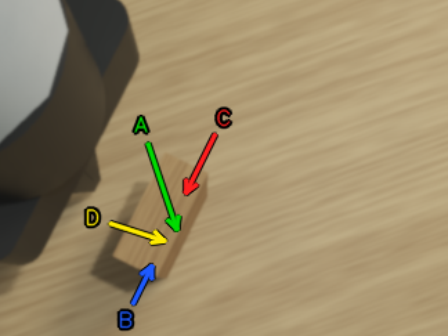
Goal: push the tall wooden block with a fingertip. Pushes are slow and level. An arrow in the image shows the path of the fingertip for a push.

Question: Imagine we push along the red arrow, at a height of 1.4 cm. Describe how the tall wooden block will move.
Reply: It slides along with almost no turn.
